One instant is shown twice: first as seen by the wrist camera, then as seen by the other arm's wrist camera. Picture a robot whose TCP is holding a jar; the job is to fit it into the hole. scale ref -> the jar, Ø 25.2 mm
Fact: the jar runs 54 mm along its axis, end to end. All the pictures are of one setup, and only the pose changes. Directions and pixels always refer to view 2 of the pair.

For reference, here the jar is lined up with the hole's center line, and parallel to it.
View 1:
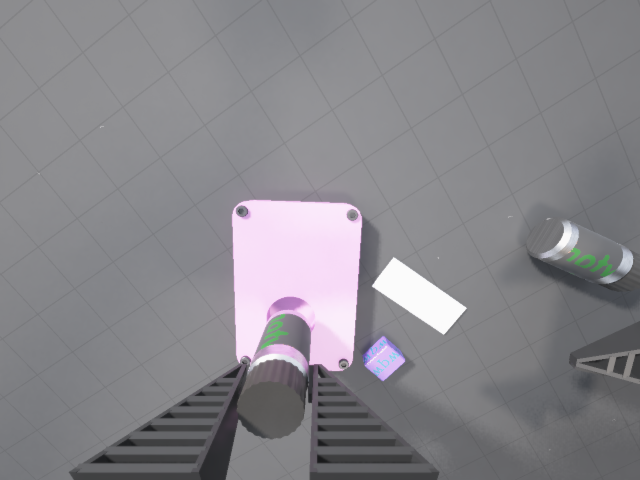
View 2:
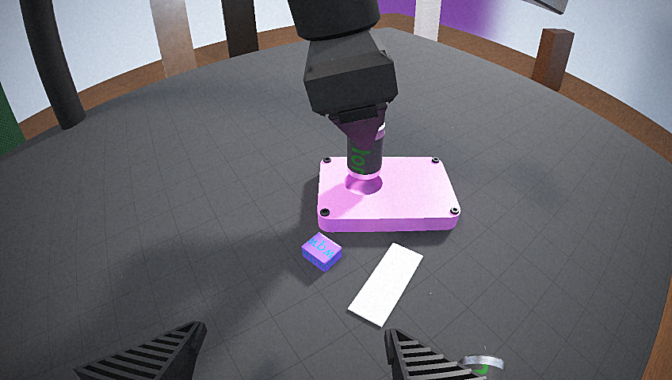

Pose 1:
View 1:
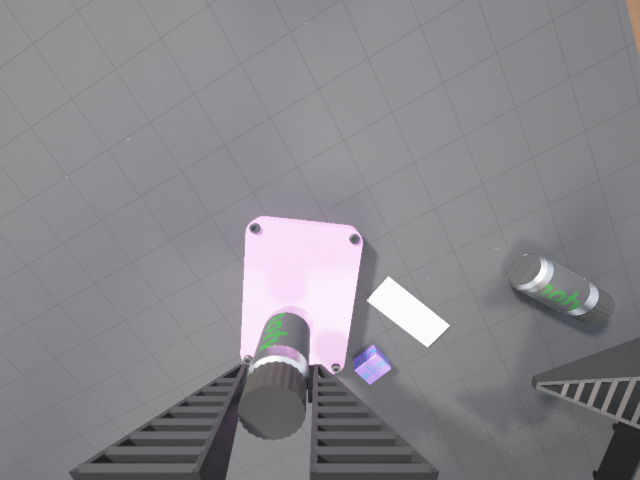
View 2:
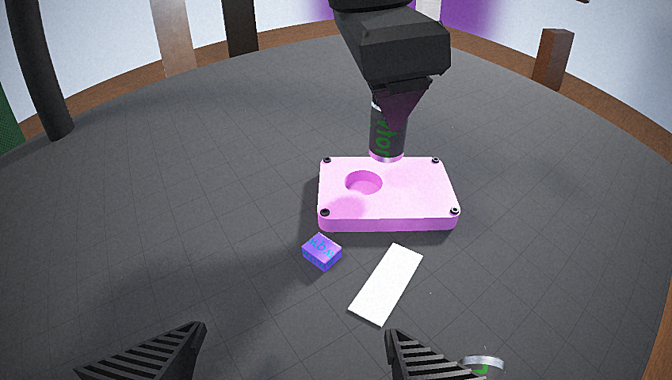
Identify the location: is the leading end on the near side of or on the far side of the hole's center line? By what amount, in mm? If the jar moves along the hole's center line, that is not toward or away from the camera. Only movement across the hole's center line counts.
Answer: Far side, 2.8 mm

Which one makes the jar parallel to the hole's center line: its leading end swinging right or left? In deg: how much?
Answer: 0°

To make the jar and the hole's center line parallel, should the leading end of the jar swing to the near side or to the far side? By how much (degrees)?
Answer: Near side, 1°

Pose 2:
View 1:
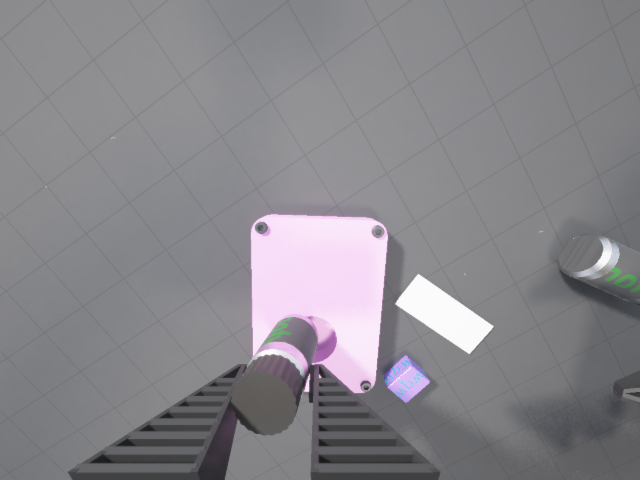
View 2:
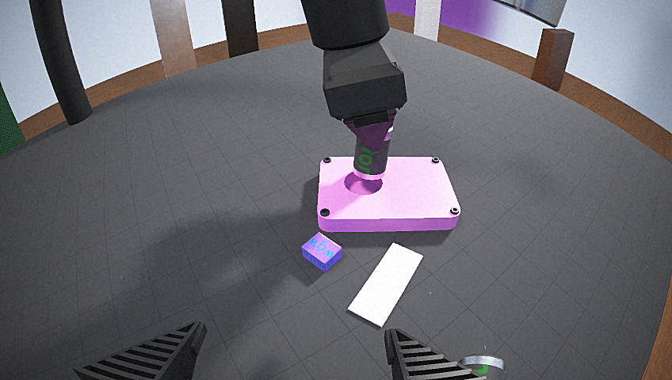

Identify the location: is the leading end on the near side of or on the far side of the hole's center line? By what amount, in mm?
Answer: Far side, 8.6 mm

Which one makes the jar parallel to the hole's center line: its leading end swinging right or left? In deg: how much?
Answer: Right, 5°

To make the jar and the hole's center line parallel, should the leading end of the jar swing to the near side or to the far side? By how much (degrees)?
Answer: Far side, 8°
